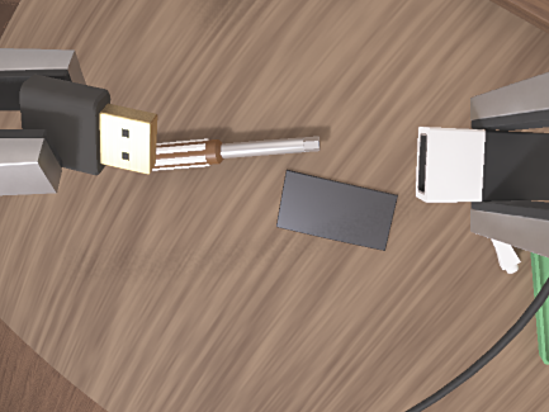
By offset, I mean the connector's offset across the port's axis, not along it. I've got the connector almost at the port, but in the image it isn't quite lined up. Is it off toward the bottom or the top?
top
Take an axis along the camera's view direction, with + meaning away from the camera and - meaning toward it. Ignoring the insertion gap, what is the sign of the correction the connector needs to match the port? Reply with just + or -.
+
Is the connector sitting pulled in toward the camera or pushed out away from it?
Pulled in toward the camera, 2 mm.
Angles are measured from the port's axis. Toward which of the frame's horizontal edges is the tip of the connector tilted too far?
Toward the bottom edge
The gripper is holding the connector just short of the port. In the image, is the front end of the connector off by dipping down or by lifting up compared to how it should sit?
down
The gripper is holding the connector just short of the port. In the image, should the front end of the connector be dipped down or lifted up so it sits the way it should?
up
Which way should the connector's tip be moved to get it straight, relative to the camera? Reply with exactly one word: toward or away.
away
